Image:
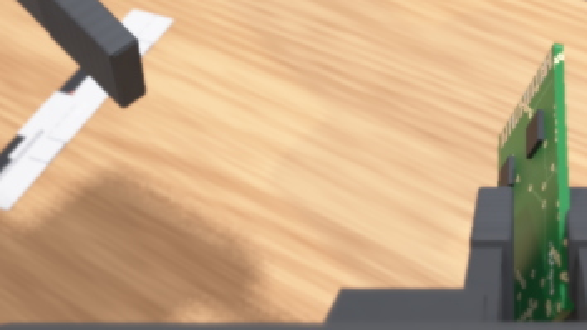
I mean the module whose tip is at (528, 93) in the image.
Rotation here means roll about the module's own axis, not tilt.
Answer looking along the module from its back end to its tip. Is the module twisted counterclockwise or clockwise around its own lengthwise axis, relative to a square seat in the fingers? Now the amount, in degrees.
Clockwise, 19 deg
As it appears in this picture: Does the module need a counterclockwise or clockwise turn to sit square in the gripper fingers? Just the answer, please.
Counterclockwise
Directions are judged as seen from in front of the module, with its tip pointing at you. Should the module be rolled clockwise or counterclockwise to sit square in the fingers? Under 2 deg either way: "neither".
Clockwise
